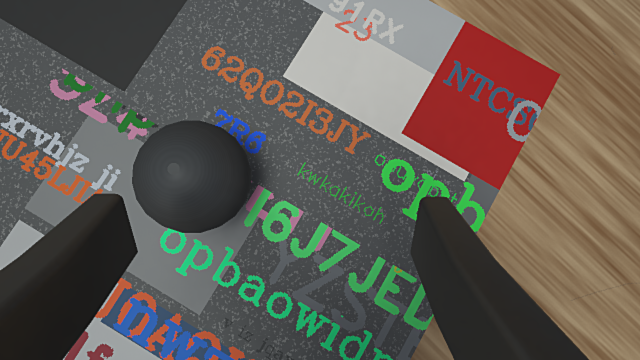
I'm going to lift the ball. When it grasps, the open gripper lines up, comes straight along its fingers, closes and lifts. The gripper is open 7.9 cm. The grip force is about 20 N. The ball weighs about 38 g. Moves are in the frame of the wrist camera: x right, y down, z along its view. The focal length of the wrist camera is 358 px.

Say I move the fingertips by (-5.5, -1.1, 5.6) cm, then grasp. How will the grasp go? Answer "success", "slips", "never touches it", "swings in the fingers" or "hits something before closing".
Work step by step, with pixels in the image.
Open fingertips: (73, 183) and (256, 184)
Their height above the table: 2.7 cm
Way in: clear.
The fingers overlap it by 2.1 cm from their tips.
Width at the pads: 4.8 cm
Once gripped, the pads press on it about 15° from head-on.
Weight: about 38 g
Center of mass: (194, 176)
The pads can hold that.
Answer: success

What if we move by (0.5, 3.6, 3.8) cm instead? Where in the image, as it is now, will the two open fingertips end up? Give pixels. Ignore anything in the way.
(195, 308) and (401, 308)

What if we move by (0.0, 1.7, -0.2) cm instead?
(126, 288) and (416, 289)

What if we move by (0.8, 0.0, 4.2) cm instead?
(206, 212) and (405, 213)

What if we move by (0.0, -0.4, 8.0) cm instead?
(215, 196) and (372, 198)
